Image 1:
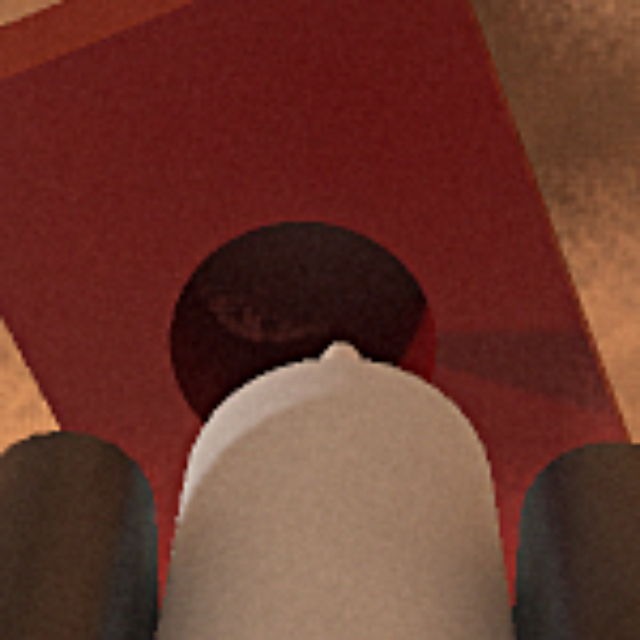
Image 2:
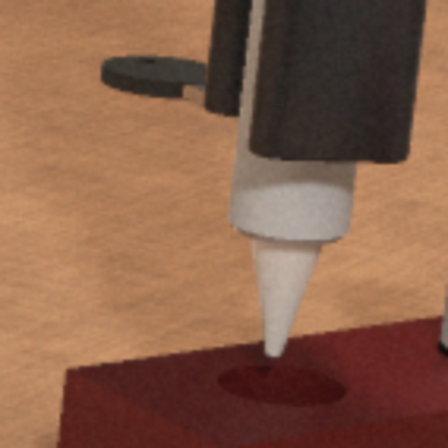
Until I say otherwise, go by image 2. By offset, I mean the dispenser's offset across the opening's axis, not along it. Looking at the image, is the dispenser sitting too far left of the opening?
Yes
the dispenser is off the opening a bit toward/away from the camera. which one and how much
away, 1.9 mm
